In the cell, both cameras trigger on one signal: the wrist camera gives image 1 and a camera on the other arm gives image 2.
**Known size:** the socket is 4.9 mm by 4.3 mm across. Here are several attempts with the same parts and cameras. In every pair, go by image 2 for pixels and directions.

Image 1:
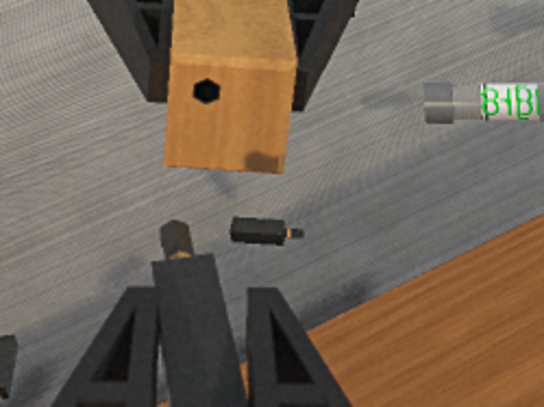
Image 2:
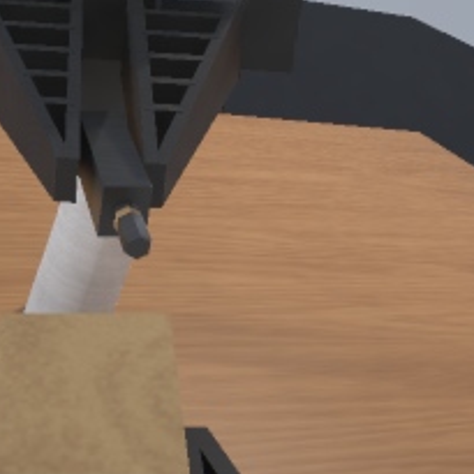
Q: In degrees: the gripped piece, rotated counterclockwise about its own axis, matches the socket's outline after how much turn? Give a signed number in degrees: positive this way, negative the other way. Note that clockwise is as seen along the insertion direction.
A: -6.6
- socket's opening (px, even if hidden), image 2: [116, 348]
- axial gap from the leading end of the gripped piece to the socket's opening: 2.8 cm

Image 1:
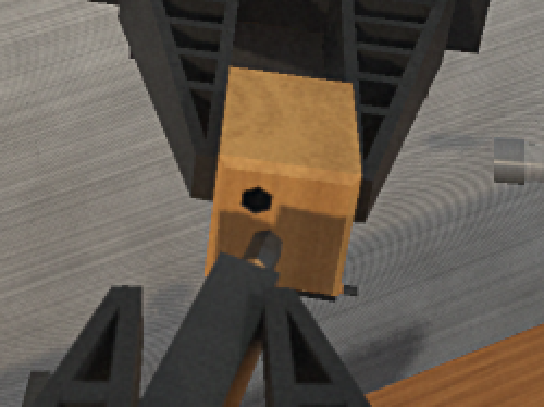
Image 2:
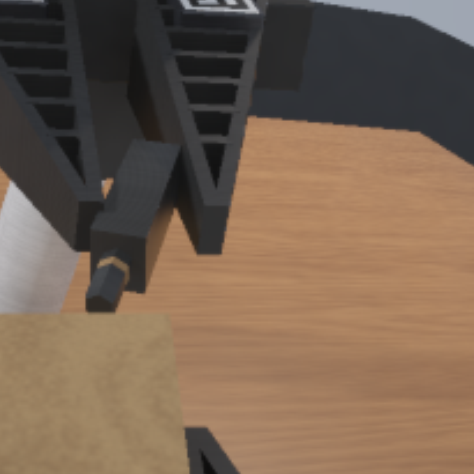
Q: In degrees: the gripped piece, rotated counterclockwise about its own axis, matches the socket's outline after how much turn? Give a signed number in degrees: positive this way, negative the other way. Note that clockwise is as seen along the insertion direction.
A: 0.1
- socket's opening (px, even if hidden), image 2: [116, 348]
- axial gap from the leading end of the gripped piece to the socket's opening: 0.8 cm

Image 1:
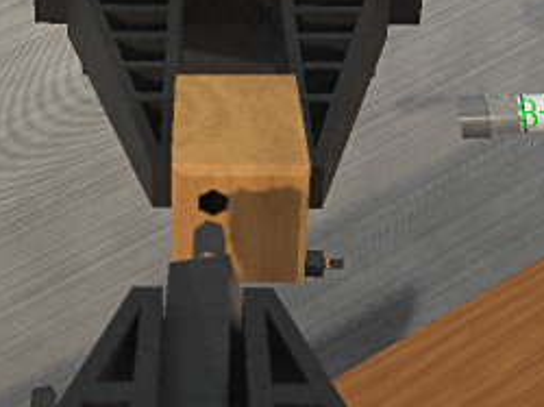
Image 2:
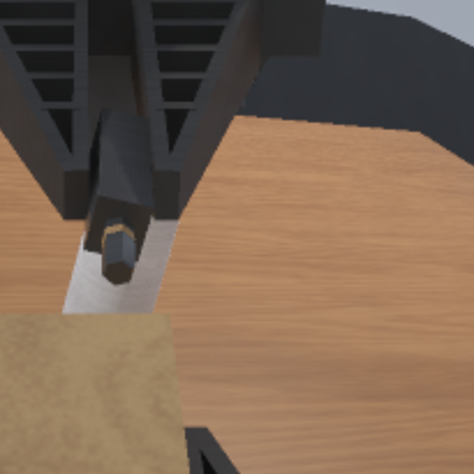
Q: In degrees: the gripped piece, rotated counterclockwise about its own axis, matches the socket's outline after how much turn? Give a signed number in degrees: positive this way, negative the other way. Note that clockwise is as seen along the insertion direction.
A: -13.4
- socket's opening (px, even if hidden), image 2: [116, 348]
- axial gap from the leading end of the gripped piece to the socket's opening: 1.0 cm

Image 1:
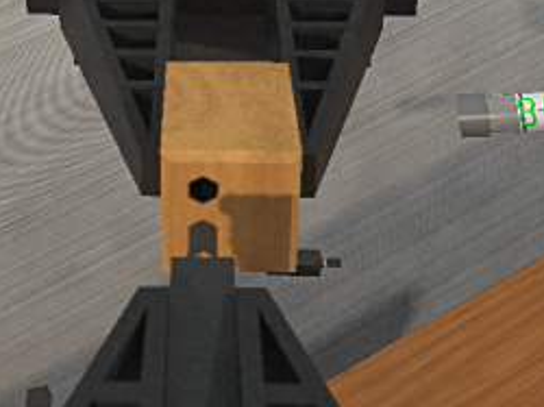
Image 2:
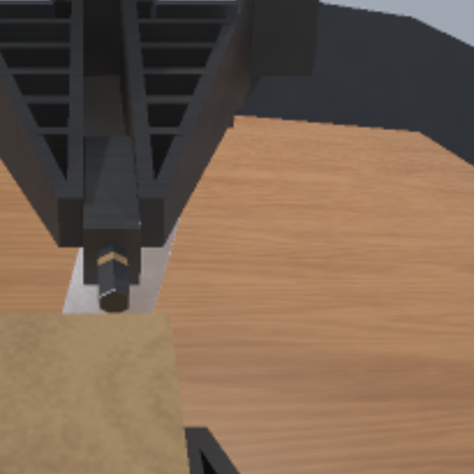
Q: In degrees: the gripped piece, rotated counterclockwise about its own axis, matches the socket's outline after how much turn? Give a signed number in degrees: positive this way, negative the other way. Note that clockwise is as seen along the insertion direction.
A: 0.0
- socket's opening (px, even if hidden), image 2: [116, 348]
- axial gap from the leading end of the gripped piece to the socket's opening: 0.9 cm
